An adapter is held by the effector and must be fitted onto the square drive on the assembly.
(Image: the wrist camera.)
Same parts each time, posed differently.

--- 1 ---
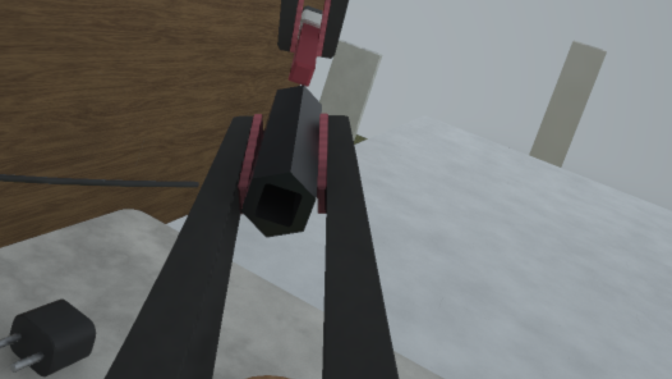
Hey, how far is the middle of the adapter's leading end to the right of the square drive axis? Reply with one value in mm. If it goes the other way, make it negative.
0

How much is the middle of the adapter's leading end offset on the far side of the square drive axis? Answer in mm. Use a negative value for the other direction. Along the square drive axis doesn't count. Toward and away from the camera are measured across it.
0

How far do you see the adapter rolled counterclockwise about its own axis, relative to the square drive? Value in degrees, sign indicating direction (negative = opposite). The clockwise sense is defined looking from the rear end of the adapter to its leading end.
0

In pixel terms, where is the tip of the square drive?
(301, 74)

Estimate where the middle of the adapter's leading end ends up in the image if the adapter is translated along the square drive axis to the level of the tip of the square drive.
(301, 75)

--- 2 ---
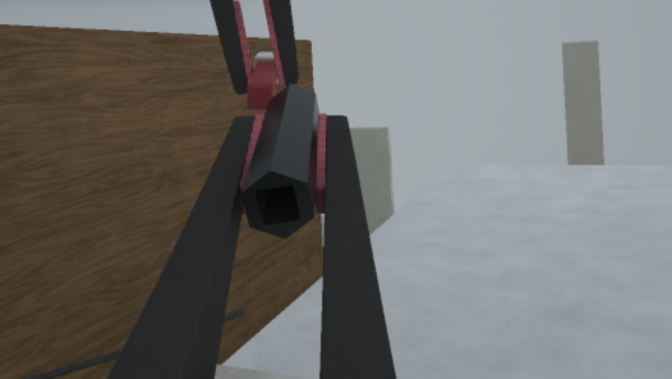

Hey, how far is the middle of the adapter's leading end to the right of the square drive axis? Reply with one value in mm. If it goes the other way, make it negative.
9

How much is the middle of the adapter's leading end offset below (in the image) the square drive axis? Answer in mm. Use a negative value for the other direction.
3

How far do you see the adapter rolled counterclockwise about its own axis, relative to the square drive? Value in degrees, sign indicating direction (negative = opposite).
9

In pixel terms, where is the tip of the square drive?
(259, 97)

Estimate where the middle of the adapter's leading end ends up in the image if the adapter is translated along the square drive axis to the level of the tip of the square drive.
(295, 108)

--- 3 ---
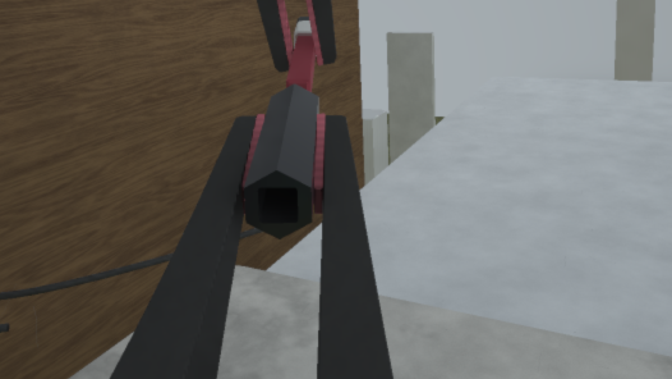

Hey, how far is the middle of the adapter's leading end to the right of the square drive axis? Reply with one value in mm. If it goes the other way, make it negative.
0

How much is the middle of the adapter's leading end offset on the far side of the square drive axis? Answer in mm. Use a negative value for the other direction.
0

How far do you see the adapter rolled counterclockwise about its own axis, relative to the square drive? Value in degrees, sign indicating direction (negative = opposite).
0

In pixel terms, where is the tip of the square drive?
(298, 92)

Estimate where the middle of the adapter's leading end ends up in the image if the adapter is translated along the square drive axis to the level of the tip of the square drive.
(298, 92)

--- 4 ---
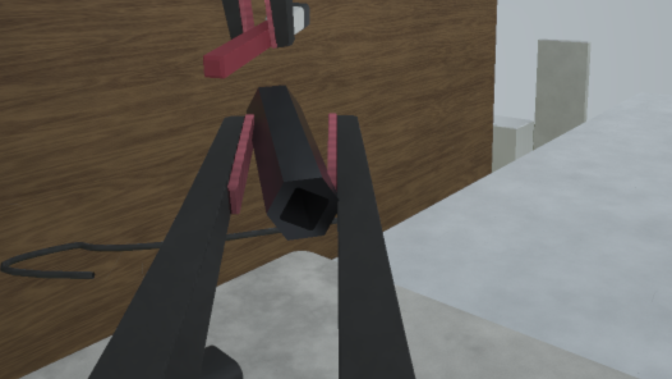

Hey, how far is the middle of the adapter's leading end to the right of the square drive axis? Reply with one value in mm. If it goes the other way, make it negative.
24

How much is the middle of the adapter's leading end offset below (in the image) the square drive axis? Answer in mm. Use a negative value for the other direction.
4

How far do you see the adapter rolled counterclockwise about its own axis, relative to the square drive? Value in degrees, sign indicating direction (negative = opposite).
-29

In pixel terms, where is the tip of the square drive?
(212, 67)

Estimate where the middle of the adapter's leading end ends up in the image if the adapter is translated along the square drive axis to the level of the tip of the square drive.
(294, 87)

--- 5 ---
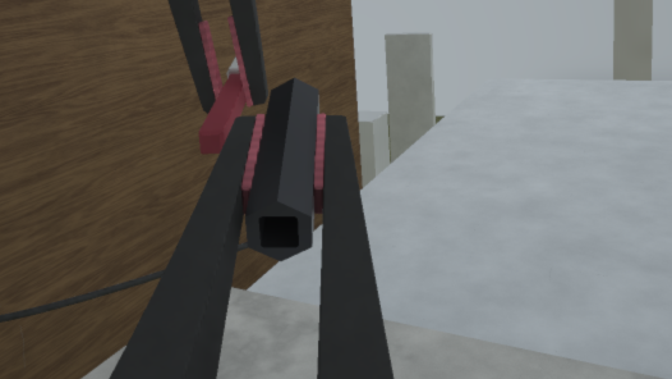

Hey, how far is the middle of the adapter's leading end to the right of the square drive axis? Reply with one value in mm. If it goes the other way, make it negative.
16

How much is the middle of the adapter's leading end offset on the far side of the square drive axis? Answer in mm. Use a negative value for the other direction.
-18

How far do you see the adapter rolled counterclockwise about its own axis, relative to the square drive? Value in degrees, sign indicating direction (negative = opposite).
-1

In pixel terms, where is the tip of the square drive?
(211, 143)

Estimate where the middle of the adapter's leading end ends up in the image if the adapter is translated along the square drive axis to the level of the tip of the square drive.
(295, 99)

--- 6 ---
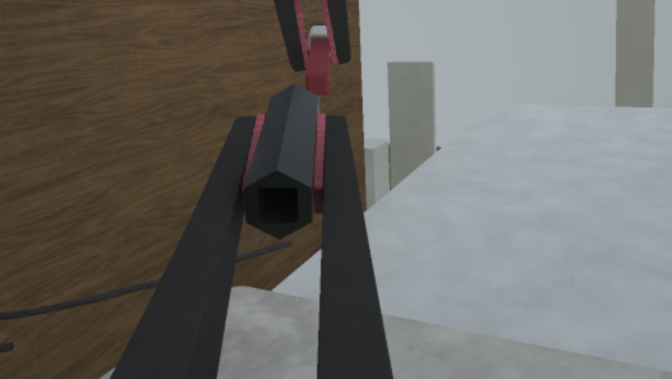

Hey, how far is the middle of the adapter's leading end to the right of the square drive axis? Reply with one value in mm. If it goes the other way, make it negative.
-5

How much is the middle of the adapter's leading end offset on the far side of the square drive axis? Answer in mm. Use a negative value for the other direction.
2

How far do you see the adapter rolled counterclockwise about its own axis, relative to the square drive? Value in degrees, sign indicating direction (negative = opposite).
0

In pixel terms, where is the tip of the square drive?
(316, 84)

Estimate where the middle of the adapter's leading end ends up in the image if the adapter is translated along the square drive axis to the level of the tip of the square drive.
(299, 88)

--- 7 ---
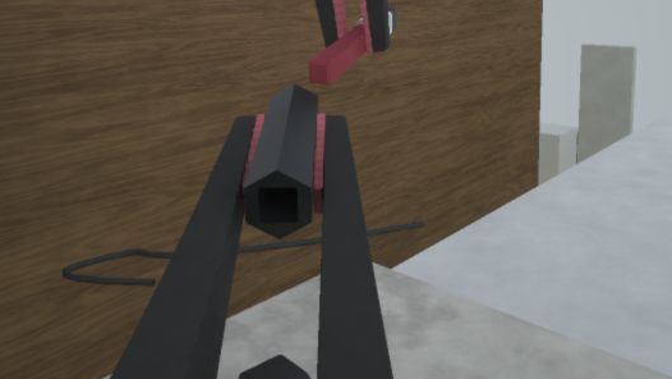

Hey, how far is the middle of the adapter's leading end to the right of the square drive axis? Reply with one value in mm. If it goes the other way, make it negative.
0

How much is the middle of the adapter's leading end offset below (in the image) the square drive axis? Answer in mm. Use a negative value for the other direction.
4

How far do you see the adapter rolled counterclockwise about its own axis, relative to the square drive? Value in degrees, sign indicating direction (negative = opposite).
-1

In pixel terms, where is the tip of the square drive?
(319, 73)

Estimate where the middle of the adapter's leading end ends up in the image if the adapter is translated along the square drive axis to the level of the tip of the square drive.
(320, 86)

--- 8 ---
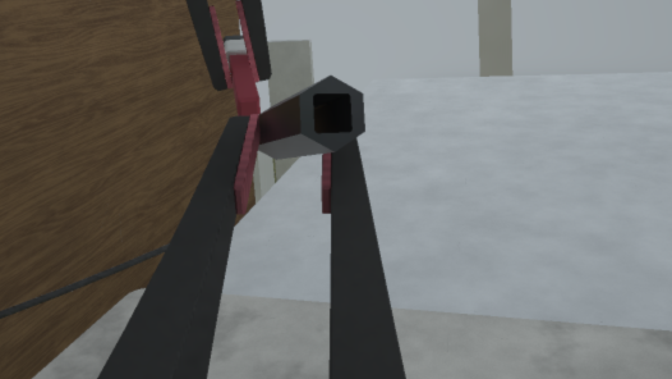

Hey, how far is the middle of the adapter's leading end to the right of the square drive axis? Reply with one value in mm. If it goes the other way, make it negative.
5

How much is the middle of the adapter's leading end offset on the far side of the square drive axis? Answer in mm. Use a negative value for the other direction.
-1

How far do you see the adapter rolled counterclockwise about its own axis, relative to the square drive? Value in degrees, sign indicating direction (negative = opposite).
-4

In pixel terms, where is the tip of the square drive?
(249, 109)

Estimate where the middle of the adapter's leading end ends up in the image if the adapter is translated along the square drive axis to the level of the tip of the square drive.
(264, 100)
